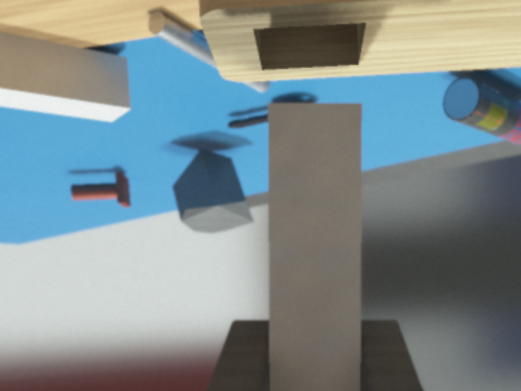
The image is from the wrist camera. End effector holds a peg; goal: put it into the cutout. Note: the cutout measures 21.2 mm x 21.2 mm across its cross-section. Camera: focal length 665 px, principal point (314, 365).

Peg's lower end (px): (314, 116)
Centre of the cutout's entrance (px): (310, 48)
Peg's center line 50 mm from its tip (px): (314, 352)
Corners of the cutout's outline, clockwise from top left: (252, 28), (366, 22), (358, 64), (261, 70)
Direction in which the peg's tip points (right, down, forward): [0.00, -1.00, -0.08]
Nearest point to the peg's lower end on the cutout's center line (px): (313, 109)
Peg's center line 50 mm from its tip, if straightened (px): (327, 351)
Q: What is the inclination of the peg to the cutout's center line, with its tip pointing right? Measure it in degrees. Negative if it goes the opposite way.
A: 3
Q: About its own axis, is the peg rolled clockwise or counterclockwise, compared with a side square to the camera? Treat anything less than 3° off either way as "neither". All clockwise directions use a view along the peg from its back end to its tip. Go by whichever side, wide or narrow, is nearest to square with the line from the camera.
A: neither
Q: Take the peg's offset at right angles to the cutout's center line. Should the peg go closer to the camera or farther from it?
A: Closer
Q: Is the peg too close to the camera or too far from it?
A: Too far
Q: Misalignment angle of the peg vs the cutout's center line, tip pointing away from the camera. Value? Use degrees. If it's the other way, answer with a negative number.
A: 0
